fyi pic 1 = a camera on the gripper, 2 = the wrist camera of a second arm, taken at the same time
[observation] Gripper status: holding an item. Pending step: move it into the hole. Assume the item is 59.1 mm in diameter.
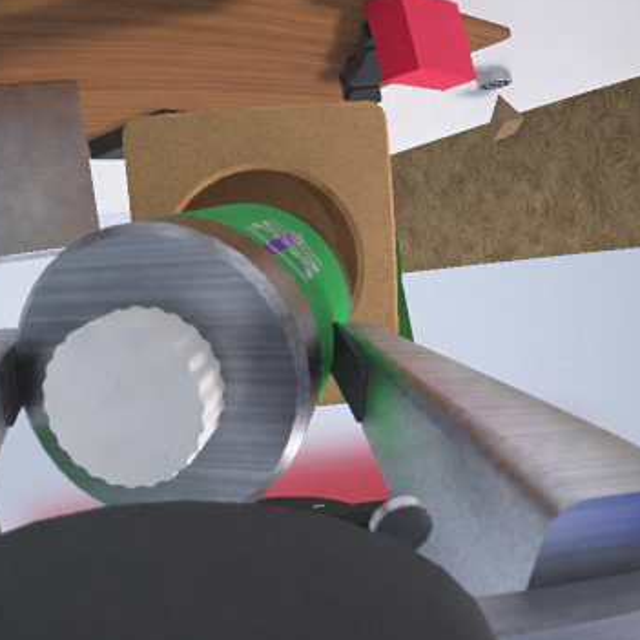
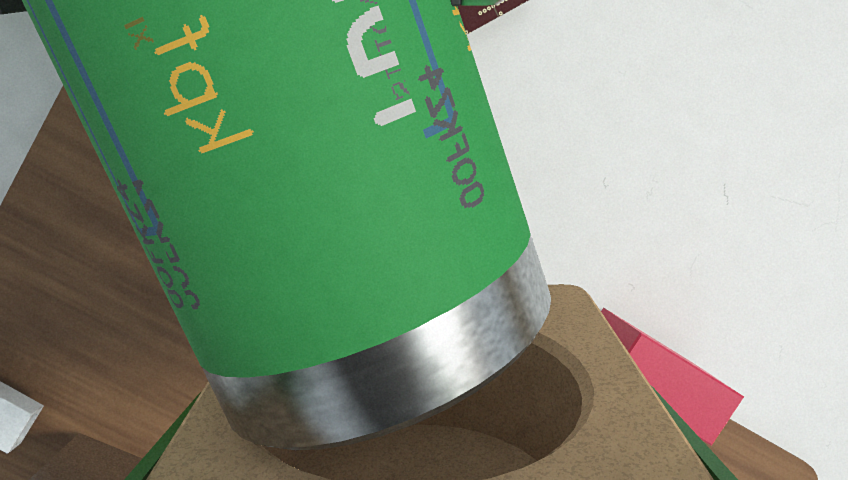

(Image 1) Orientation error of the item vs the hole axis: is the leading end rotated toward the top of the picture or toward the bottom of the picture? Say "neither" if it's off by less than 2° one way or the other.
neither
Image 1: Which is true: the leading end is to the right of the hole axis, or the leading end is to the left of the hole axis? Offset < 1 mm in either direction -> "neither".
left
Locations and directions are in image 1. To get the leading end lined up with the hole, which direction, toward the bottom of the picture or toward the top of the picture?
up
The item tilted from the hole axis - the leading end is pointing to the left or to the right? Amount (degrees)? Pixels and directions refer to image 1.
right, 19°
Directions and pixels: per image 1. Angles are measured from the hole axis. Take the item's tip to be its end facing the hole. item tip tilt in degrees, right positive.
19
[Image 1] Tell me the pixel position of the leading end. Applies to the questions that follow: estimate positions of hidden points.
(256, 298)
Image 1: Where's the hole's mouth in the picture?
(263, 269)
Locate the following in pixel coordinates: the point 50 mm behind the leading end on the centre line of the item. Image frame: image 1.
(210, 335)
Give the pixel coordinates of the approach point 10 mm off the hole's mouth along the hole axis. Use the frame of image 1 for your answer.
(267, 273)
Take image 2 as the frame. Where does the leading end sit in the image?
(391, 350)
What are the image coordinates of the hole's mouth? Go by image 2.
(414, 376)
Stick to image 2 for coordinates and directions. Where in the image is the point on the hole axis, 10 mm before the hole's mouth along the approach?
(413, 328)
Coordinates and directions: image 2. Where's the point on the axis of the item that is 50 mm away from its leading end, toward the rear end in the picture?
(281, 76)
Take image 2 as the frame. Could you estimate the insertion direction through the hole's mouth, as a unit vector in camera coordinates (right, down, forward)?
[0.01, 0.96, 0.28]
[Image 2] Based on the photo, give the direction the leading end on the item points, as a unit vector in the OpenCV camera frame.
[0.34, 0.91, 0.25]
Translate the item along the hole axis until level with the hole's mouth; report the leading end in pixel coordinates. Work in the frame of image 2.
(393, 397)
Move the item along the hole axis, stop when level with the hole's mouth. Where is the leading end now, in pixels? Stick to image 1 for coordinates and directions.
(253, 293)
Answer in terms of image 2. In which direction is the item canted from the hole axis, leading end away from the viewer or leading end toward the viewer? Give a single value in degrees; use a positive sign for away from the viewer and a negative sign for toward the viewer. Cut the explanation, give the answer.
-2
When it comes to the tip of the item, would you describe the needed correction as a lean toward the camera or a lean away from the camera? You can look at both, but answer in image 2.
Away
